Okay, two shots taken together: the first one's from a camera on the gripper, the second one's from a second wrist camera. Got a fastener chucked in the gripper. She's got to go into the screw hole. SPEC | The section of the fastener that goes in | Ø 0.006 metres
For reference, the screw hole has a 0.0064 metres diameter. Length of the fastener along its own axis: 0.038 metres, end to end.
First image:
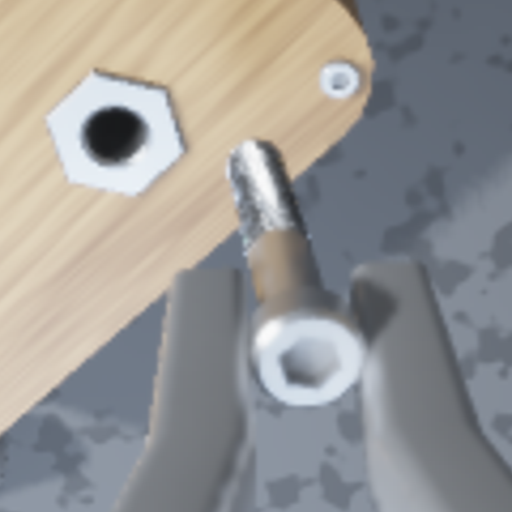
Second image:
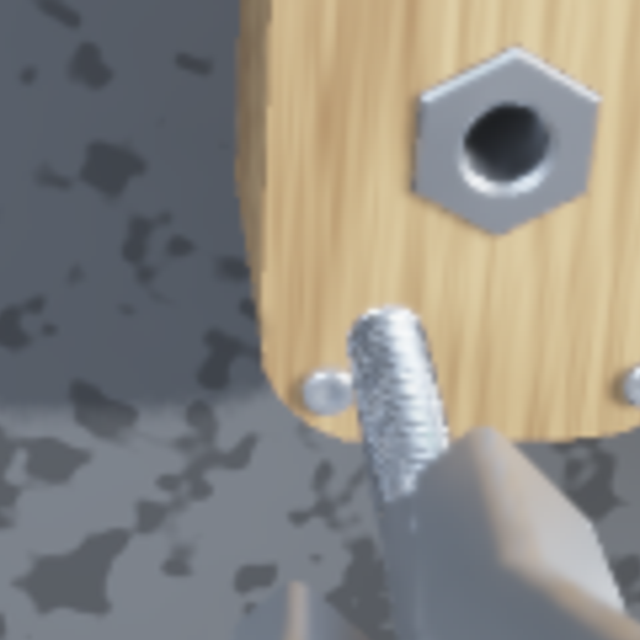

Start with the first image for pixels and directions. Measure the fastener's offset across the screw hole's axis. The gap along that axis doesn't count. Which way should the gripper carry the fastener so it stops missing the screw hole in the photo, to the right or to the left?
It should carry it to the left.

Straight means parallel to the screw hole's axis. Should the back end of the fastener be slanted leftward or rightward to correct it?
It should be slanted leftward.

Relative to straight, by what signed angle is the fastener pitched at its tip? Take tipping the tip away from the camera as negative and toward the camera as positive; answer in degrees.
-3.0°

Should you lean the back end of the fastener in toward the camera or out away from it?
away

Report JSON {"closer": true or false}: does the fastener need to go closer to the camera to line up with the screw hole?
{"closer": false}

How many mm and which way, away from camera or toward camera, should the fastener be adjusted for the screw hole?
1.0 mm away from the camera.
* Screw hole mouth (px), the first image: (115, 137)
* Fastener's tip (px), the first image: (255, 164)
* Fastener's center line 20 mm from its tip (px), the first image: (280, 255)
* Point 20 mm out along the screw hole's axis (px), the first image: (108, 231)
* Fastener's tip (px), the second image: (385, 337)
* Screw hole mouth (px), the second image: (507, 148)
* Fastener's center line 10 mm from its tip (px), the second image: (403, 423)
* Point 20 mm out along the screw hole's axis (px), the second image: (565, 282)
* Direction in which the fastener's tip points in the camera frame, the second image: [-0.13, -0.62, 0.77]
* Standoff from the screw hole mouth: 8.5 mm
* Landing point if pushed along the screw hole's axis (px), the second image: (370, 279)
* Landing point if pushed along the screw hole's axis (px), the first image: (251, 127)
